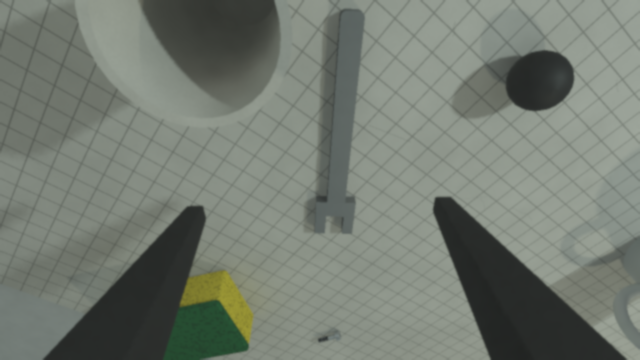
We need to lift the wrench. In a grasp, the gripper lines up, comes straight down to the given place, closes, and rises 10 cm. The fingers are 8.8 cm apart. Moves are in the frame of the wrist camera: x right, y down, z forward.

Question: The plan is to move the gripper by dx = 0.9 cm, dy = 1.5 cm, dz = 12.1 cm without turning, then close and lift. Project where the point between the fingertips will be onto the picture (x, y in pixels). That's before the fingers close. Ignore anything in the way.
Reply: (331, 214)

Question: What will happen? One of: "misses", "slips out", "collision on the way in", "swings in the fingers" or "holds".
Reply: misses

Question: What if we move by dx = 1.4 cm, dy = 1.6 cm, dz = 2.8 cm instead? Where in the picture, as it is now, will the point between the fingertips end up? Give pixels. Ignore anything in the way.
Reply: (349, 236)

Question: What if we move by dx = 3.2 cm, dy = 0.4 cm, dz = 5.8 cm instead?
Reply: (378, 207)

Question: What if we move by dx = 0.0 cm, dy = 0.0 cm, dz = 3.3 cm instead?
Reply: (319, 202)

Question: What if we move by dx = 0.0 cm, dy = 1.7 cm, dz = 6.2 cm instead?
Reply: (319, 229)

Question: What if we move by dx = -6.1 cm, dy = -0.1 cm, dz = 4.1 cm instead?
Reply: (196, 199)

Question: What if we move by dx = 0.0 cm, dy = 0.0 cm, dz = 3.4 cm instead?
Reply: (319, 202)

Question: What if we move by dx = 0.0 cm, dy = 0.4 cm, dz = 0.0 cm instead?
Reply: (319, 217)
